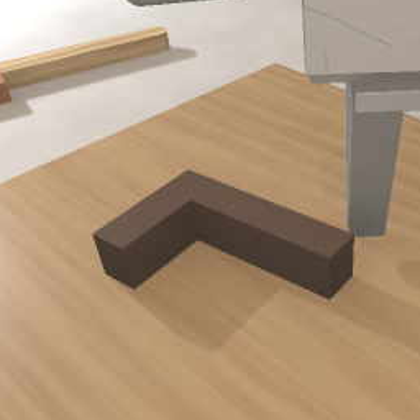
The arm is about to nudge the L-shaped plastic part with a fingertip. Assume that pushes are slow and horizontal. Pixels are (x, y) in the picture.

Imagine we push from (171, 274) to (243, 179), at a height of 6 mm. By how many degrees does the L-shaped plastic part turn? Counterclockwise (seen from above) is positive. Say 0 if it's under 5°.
-53

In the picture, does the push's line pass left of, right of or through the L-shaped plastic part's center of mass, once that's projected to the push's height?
Left of it

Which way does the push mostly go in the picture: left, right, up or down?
up
